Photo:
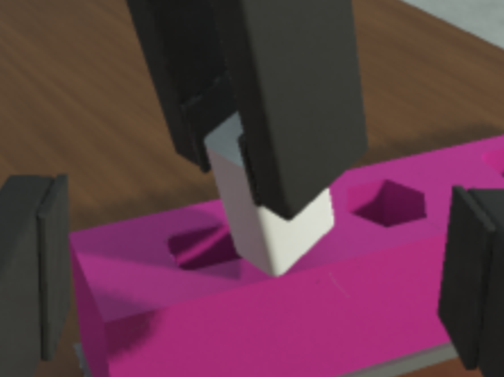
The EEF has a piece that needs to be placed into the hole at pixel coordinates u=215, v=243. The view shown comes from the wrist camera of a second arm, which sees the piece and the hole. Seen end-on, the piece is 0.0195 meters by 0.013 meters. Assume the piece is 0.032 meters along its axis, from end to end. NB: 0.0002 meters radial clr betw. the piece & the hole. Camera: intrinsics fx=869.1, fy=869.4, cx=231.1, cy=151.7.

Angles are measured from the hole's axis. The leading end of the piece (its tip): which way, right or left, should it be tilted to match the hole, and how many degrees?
Left, 10.2°
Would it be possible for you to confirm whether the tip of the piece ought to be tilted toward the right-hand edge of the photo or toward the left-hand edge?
It ought to be tilted toward the left-hand edge.
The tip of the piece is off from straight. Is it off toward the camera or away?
away
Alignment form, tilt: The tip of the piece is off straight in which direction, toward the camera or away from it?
The tip is off straight by 14.2° away from the camera.
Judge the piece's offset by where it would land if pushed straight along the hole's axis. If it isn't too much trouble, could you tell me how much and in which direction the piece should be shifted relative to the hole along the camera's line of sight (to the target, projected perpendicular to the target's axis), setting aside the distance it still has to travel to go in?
5.6 mm away from the camera
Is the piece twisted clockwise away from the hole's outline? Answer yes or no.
No
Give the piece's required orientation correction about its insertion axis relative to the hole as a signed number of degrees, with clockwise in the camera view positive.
21.2°
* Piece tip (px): [285, 235]
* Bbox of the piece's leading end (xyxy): [231, 194, 338, 280]
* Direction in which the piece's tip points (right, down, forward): [0.19, 0.70, 0.69]
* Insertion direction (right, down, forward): [0.01, 0.86, 0.50]
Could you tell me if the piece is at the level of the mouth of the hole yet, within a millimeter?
No
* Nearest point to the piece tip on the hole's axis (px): [215, 219]
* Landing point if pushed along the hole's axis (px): [284, 259]
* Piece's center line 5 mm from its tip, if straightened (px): [285, 215]
